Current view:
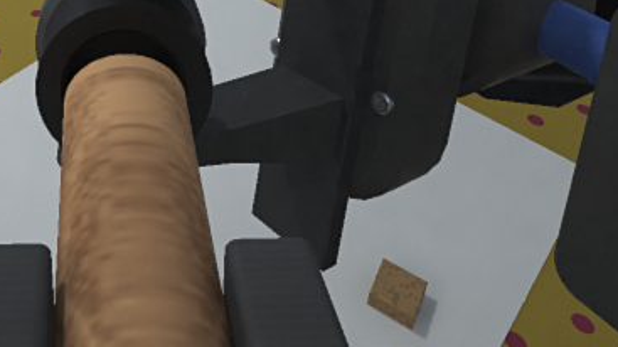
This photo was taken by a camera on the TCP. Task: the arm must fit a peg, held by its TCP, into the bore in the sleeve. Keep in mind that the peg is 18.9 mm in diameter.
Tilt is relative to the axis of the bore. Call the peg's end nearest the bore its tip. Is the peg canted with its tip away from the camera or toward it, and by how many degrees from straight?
Tip toward the camera, 12°
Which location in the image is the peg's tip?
x=125, y=104
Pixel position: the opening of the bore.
x=123, y=89
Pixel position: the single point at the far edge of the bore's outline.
x=128, y=143
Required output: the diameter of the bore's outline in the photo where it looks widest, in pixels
118 px
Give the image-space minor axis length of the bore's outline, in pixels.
109 px
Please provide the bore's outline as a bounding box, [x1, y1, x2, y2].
[65, 33, 182, 143]
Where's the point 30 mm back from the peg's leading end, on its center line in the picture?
x=137, y=285
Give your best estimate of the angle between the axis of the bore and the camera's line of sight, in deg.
28°
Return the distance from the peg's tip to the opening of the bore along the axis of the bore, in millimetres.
5 mm
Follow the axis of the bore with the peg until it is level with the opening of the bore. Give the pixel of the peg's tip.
x=123, y=89
